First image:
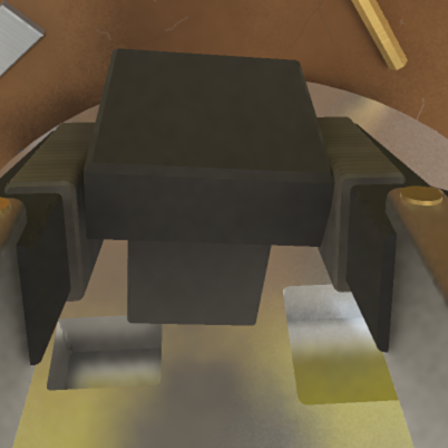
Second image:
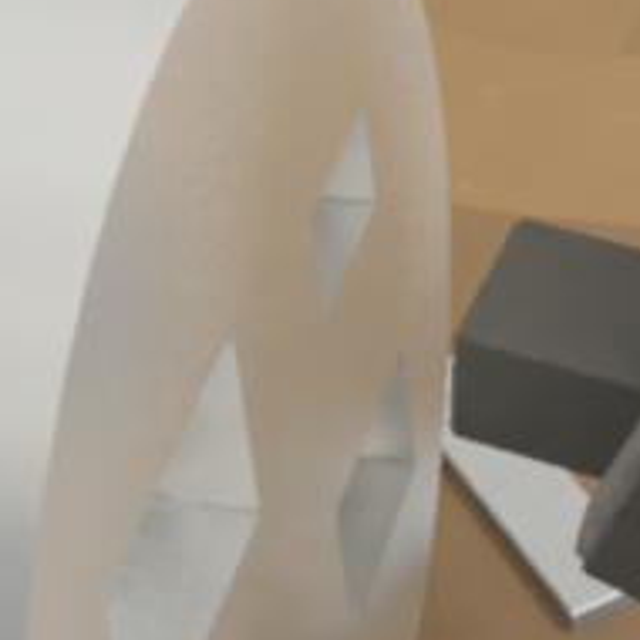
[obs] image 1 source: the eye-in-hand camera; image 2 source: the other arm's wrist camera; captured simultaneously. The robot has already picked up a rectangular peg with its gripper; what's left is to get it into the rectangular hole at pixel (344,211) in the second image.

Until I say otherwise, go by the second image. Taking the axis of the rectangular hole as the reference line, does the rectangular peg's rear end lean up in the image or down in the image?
Down
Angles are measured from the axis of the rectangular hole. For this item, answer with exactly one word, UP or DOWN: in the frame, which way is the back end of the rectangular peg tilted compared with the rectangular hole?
DOWN
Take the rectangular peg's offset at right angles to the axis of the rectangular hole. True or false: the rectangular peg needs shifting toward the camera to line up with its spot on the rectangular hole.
False
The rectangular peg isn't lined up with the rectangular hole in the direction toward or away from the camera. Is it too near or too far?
Too near
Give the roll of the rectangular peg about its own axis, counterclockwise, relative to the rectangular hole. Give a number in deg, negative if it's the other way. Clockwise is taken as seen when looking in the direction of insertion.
-1
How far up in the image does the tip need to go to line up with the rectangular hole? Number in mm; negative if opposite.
12
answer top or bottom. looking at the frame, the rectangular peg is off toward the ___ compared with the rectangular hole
bottom
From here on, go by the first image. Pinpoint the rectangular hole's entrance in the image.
(107, 350)
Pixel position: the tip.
(192, 292)
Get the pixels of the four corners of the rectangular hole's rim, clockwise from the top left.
(58, 318), (162, 313), (160, 384), (45, 390)
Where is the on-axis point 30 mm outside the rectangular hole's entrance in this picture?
(87, 274)
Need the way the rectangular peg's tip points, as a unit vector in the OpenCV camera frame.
[-0.10, 0.82, 0.56]
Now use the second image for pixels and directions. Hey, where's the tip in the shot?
(481, 322)
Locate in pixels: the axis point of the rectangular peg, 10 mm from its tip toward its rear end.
(559, 344)
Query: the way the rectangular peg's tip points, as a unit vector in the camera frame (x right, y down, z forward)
[-0.93, -0.22, 0.31]
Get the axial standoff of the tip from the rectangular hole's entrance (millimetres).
24
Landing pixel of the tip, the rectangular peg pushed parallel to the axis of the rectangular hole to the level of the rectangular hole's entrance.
(298, 301)
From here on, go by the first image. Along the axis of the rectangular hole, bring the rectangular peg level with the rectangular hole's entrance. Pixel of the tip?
(195, 350)
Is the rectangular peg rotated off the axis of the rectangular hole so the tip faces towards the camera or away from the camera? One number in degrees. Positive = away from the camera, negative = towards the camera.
-6
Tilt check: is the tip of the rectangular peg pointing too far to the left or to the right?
left
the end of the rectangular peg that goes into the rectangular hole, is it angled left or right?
left
